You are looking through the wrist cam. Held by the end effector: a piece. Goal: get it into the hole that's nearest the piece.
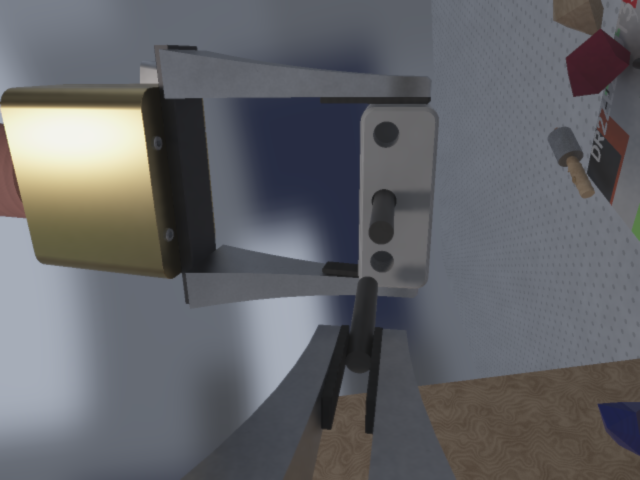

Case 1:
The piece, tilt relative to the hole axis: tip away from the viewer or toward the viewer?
toward
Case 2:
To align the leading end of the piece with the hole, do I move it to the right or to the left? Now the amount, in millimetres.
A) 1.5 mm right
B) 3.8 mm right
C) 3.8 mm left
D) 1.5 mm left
B
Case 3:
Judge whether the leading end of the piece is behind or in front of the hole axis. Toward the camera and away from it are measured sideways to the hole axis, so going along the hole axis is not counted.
behind
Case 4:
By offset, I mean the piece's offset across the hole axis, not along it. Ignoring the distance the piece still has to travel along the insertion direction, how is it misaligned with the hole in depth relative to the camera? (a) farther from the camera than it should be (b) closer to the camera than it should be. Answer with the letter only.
a
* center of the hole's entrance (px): [382, 261]
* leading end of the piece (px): [367, 285]
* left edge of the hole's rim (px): [370, 260]
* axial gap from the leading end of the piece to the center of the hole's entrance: 9.5 mm
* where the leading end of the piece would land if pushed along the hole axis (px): [369, 273]
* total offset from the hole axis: 6.1 mm
